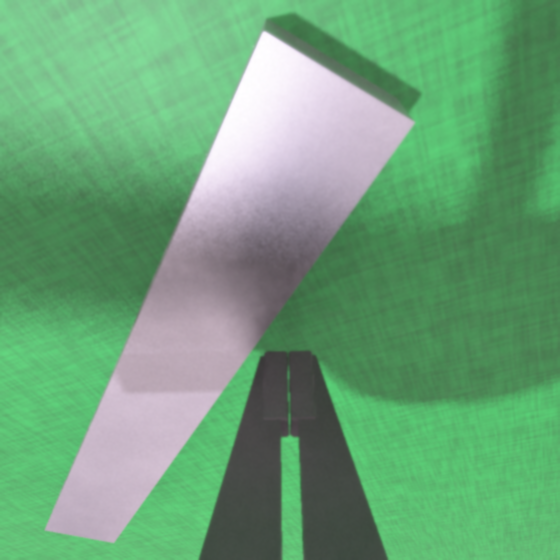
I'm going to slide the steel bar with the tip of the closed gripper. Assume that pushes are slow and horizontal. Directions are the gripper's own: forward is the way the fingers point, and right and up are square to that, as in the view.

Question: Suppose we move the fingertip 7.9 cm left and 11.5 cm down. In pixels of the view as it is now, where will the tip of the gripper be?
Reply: [123, 526]

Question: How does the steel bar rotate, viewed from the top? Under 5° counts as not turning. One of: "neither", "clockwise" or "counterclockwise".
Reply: neither
